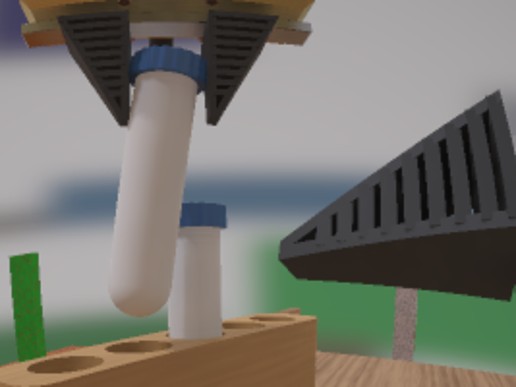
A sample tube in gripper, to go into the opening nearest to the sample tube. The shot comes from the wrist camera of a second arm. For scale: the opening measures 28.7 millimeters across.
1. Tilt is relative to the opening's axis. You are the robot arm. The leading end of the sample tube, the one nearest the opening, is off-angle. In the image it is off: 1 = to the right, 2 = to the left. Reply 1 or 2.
2

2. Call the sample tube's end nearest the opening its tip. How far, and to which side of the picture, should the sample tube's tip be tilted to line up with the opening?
9° to the right

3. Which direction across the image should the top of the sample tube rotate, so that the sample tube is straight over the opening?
Left
